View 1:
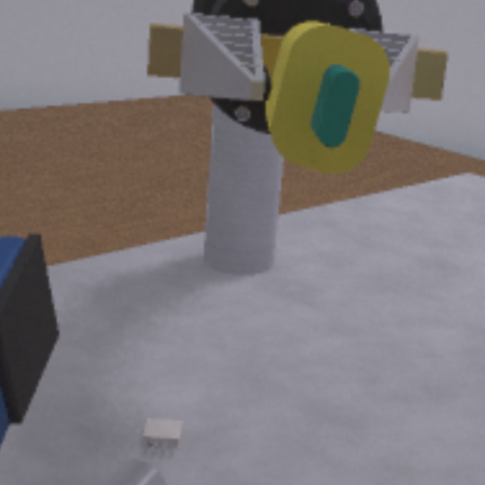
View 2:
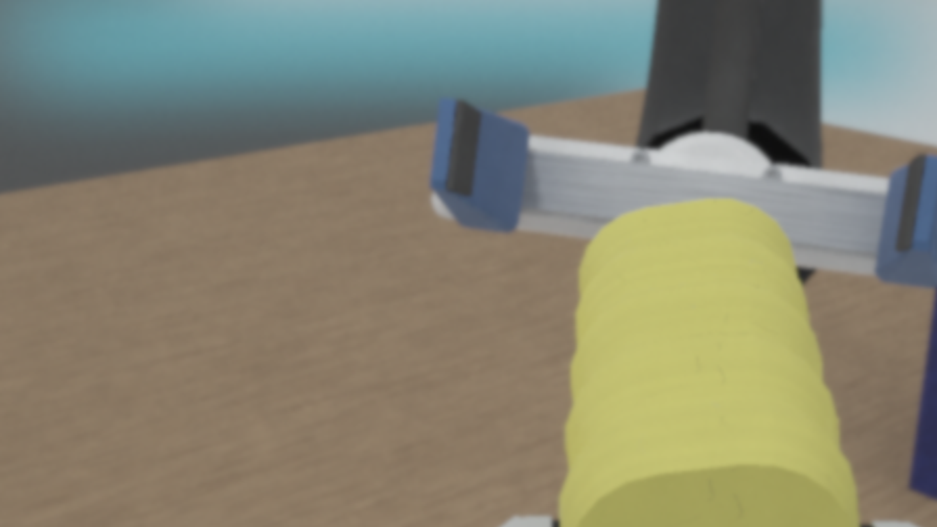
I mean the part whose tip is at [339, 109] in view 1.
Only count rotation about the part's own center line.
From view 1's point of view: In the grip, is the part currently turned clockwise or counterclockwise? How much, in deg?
10° clockwise

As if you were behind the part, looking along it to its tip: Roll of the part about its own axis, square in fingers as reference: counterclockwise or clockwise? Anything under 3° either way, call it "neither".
counterclockwise

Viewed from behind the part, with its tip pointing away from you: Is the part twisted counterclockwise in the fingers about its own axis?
yes
